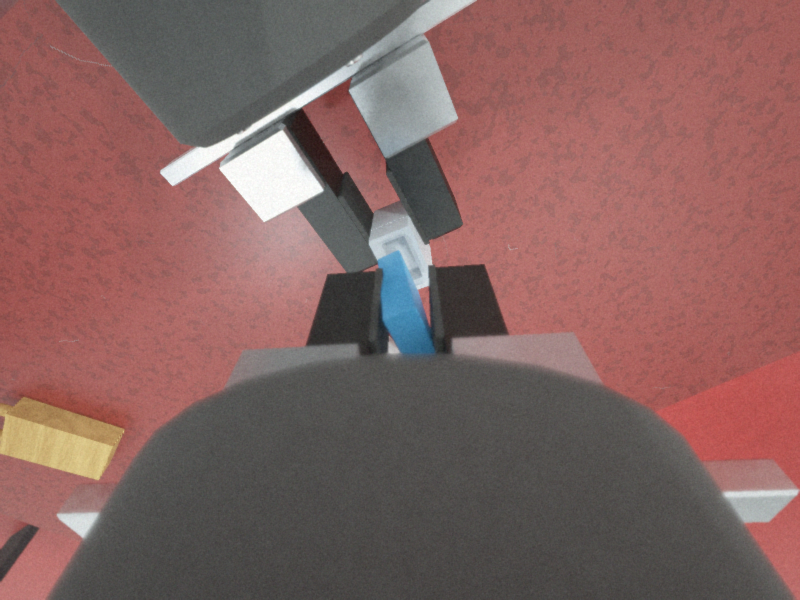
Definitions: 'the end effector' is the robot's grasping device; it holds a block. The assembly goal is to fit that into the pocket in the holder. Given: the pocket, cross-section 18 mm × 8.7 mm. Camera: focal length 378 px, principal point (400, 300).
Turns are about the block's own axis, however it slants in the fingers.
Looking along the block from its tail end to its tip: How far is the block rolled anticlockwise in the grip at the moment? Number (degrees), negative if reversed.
19.4
